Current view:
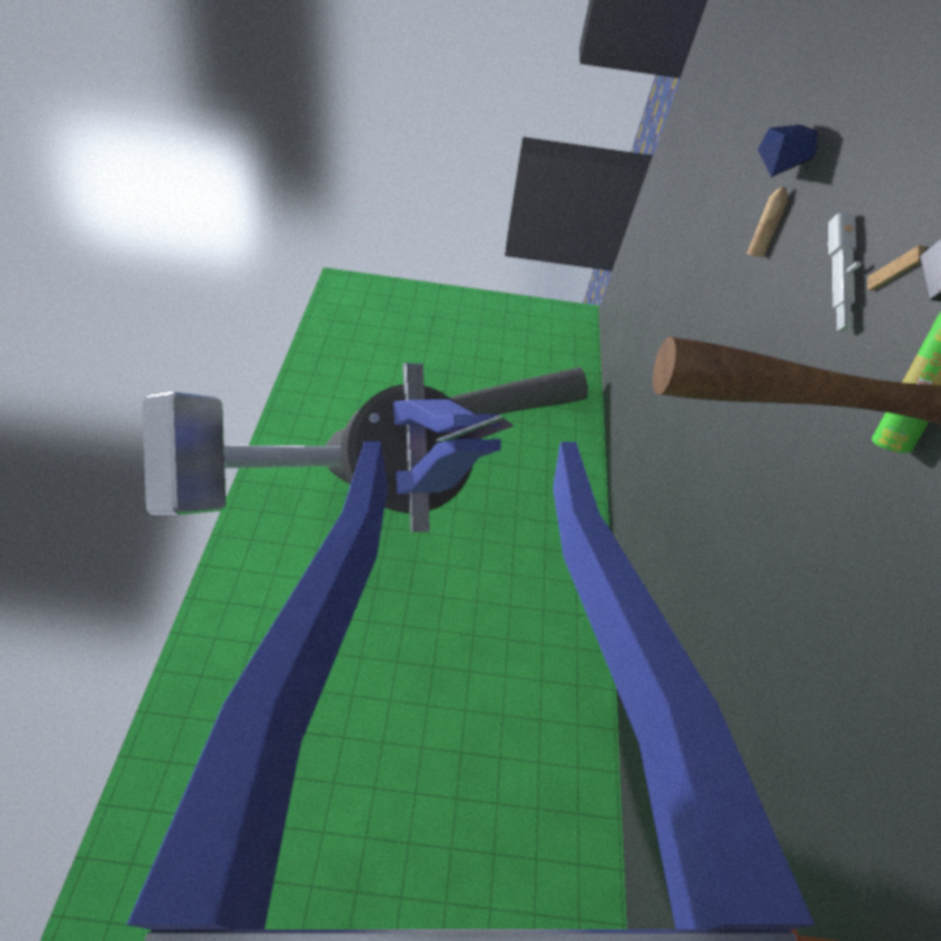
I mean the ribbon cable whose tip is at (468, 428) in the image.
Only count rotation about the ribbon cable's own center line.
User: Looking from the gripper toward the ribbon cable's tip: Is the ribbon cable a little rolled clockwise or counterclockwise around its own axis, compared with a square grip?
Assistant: Clockwise
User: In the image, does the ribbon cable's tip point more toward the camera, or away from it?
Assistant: Toward
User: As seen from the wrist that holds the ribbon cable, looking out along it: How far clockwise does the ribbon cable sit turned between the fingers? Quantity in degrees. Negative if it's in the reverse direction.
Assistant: 18
